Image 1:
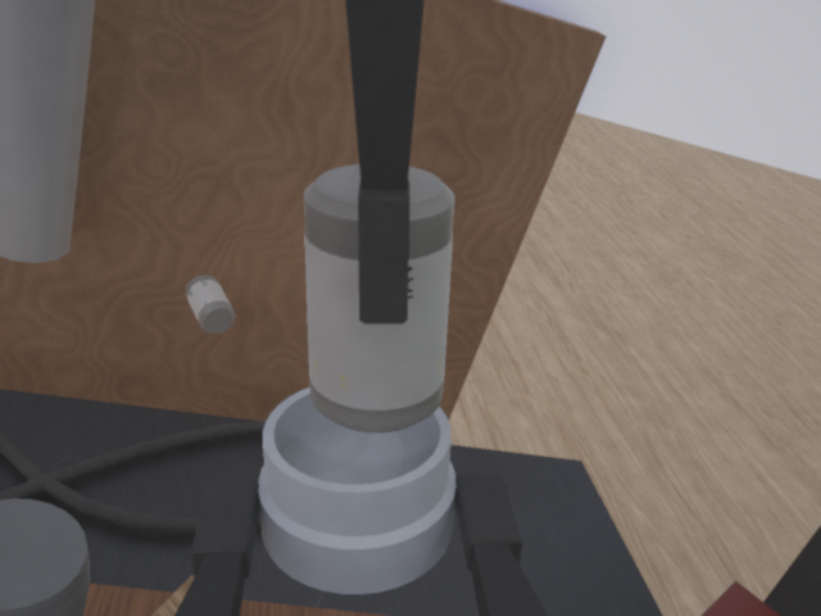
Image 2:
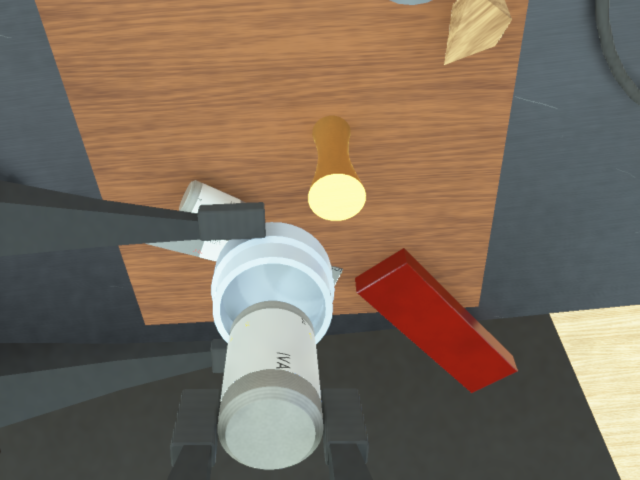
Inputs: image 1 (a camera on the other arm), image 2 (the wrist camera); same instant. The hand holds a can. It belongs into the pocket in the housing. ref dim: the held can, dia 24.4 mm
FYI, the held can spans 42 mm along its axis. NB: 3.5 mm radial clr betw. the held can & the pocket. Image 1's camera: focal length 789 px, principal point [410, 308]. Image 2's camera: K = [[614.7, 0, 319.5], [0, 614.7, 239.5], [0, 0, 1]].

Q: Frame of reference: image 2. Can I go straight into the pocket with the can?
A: No. Shift the can 3.5 mm closer to the camera. Then slide it straight in.
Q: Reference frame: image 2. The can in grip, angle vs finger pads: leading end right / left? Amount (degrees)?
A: 0°
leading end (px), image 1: [376, 400]
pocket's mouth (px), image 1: [357, 429]
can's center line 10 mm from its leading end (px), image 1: [377, 353]
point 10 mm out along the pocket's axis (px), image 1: [357, 385]
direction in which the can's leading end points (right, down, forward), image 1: [-0.03, 0.88, 0.46]
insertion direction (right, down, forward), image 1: [-0.03, 0.89, 0.46]
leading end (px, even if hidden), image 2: [272, 333]
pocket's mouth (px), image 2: [273, 310]
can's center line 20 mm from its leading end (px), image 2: [271, 376]
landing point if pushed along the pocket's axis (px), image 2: [272, 321]
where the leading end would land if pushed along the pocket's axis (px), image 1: [376, 430]
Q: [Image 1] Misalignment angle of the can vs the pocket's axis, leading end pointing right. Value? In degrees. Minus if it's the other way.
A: 0
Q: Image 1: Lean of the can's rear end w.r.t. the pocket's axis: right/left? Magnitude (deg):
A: 0°
